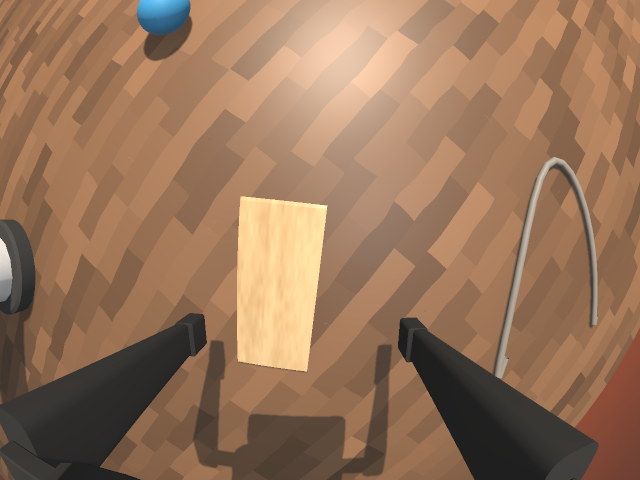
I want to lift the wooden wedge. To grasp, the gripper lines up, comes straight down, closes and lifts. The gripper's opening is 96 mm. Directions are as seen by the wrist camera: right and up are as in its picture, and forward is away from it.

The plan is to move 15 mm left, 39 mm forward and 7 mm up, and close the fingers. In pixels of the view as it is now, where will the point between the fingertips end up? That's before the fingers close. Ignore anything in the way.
(279, 302)

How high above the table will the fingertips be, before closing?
3 mm

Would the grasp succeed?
Yes

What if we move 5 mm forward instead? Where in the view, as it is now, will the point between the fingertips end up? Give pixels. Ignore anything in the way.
(300, 331)

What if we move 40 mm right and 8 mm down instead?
(381, 347)

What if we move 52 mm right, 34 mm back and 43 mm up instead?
(435, 246)

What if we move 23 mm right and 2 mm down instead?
(348, 338)

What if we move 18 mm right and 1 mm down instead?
(338, 336)

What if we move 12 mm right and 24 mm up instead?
(326, 286)

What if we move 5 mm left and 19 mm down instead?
(291, 370)
